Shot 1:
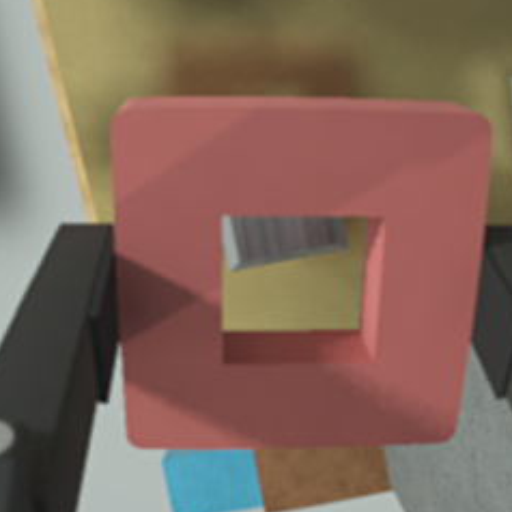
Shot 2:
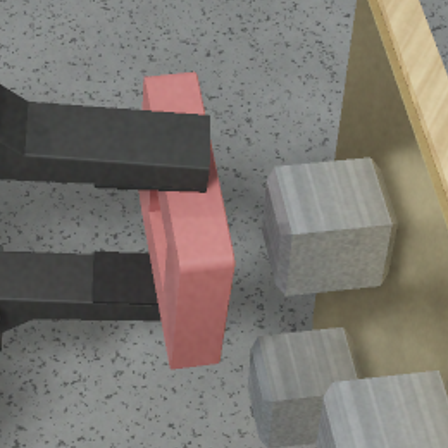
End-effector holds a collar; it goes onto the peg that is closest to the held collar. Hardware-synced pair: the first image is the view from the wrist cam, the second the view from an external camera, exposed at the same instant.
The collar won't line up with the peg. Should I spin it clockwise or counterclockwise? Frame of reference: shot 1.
Spin it 11.7° counterclockwise.
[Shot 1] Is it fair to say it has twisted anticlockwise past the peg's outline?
No
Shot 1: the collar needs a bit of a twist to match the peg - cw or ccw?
ccw
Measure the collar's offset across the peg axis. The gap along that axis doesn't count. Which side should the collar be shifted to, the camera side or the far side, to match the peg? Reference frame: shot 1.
The camera side, 5 mm.
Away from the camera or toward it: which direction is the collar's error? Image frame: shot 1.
Away from the camera.
